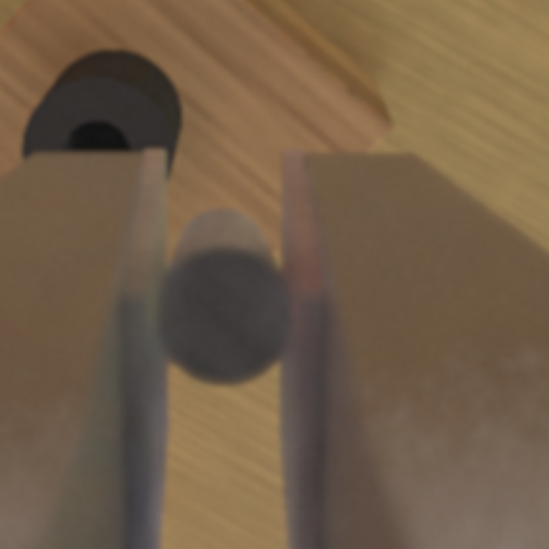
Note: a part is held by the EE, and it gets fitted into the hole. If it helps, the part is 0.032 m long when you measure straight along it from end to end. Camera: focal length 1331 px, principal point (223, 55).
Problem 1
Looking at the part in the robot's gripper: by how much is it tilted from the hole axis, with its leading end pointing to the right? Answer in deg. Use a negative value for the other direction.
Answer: -2
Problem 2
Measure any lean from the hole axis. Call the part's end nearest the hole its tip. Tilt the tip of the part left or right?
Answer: Right
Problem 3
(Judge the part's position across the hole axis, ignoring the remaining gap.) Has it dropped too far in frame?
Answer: No
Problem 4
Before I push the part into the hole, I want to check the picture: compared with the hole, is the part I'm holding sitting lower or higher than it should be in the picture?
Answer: higher
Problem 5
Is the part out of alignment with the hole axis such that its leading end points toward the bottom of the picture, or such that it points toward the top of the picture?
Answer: down
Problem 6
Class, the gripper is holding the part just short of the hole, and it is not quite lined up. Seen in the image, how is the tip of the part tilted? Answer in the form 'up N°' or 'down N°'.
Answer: down 14°
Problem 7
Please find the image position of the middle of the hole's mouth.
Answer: (97, 152)
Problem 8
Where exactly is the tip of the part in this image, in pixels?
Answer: (221, 254)
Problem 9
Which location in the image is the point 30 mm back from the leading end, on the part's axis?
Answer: (224, 311)
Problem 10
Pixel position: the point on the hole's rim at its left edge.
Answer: (65, 151)
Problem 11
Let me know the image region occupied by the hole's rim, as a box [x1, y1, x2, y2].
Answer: [65, 120, 129, 183]
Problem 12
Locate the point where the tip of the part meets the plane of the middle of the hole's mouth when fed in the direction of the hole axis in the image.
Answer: (234, 112)
